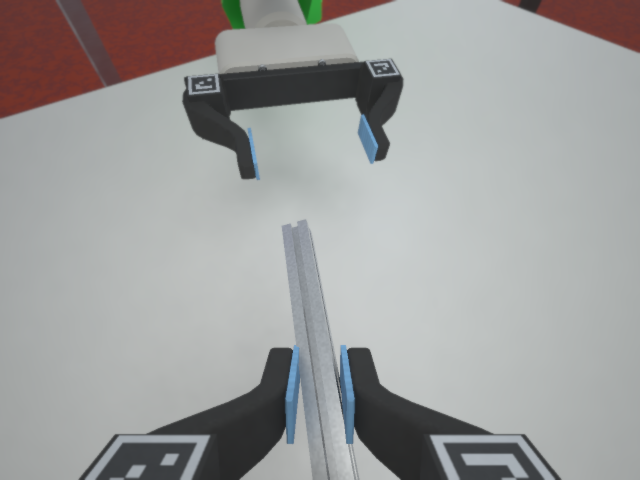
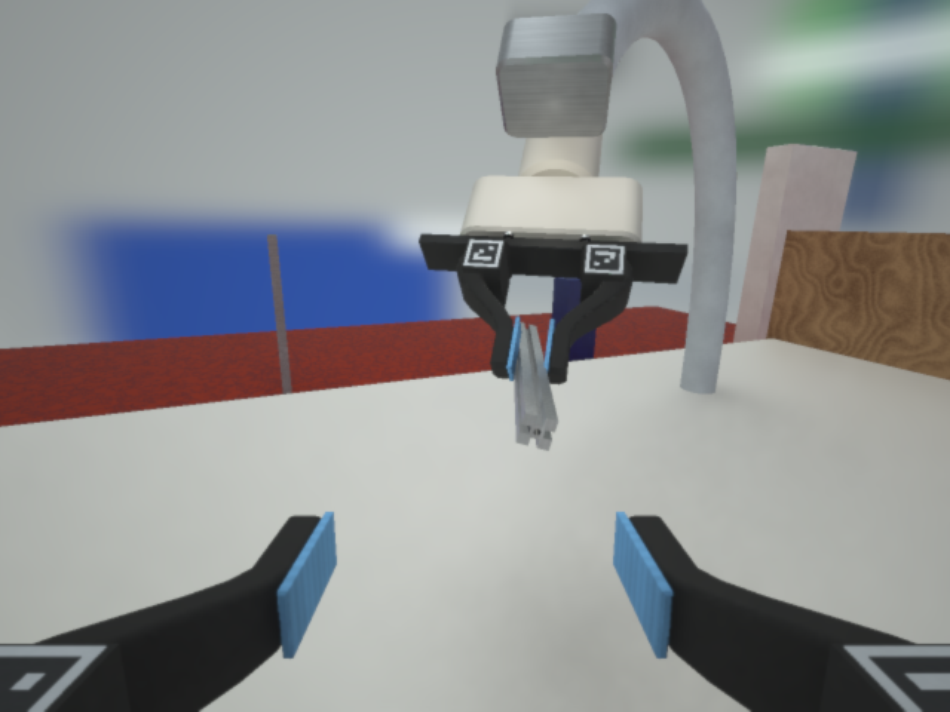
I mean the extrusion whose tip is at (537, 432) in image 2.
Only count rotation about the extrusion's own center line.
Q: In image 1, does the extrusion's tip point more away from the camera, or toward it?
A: away

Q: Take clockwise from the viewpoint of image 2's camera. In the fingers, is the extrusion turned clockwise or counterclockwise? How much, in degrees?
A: 12° clockwise

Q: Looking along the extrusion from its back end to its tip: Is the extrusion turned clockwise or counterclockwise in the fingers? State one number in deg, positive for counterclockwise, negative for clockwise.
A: +12

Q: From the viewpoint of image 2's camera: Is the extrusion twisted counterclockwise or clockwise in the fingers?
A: clockwise

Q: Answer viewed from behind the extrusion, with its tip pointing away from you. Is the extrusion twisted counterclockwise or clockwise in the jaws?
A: counterclockwise
